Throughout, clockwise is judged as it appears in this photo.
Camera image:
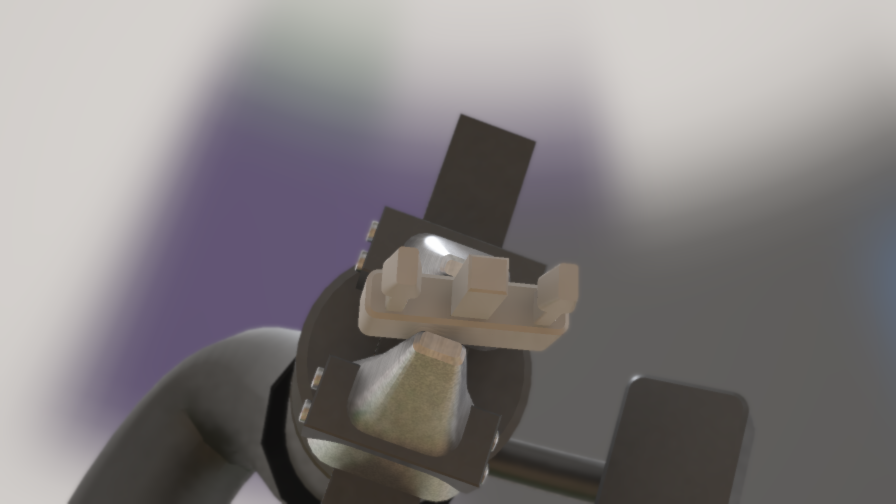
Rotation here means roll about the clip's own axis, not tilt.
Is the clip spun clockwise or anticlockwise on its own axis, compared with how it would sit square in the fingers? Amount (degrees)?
15.0 degrees anticlockwise
